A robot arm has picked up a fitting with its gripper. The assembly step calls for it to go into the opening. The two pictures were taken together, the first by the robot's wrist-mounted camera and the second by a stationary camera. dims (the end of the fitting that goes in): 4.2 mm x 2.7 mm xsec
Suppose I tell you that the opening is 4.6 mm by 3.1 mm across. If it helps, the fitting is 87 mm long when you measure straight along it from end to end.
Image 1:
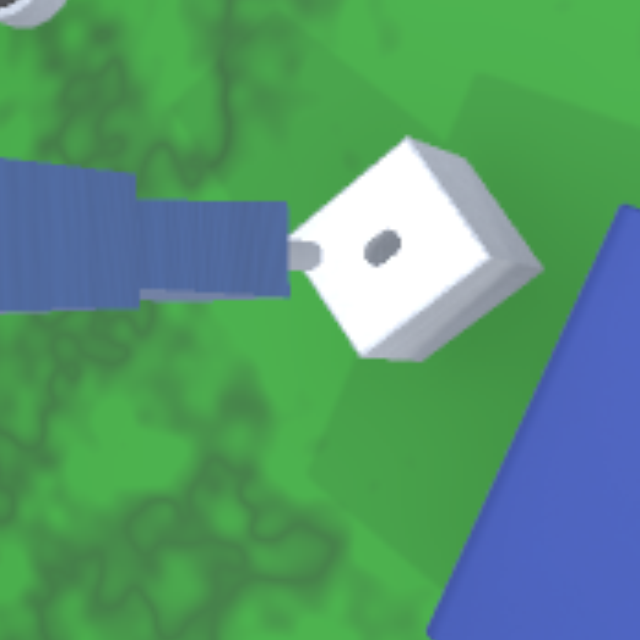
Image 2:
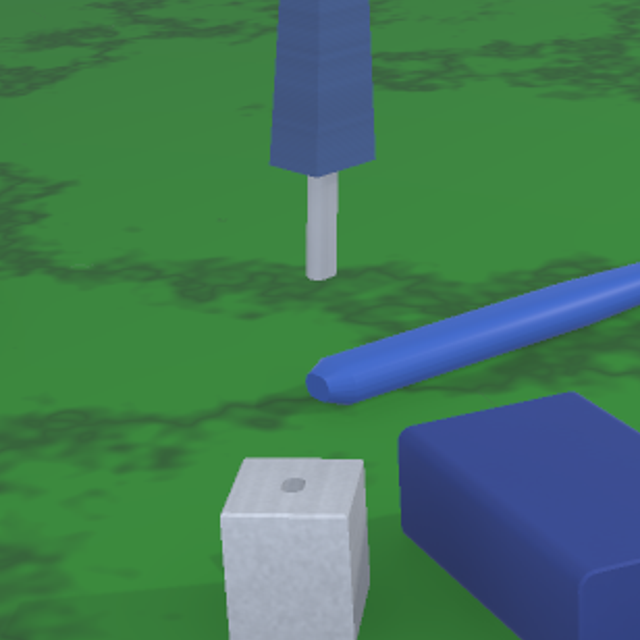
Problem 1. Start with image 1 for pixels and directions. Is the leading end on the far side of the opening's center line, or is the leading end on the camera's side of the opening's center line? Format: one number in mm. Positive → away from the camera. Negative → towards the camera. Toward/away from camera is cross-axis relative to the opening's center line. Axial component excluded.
-4.7

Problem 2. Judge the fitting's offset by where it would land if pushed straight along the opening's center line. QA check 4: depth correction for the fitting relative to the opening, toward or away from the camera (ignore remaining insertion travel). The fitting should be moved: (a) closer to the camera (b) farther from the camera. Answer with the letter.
b

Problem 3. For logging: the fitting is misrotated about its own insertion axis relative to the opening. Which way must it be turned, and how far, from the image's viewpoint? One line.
counterclockwise 35 degrees

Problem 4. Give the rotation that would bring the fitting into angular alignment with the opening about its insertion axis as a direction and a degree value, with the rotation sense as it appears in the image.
anticlockwise 35 deg

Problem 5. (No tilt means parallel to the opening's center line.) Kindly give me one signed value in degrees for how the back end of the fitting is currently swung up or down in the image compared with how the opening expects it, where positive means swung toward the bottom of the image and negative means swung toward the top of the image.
+3°

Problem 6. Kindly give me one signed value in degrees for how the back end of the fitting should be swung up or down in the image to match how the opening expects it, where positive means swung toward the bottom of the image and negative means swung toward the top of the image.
-3°

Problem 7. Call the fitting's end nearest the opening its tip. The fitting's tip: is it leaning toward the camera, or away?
away

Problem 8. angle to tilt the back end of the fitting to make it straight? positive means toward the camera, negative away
-2°
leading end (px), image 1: (302, 256)
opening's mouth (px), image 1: (382, 247)
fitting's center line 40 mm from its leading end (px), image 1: (72, 246)
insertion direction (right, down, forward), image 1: [0.54, -0.03, 0.84]
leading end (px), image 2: (321, 275)
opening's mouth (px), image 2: (293, 485)
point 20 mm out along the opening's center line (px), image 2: (283, 341)
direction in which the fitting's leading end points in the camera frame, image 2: [0.02, 0.94, 0.35]
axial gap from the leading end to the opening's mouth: 28.4 mm
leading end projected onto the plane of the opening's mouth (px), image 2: (333, 481)
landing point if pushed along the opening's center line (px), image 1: (417, 277)

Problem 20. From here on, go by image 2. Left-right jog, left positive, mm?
5.3 mm

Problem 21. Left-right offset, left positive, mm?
-5.3 mm
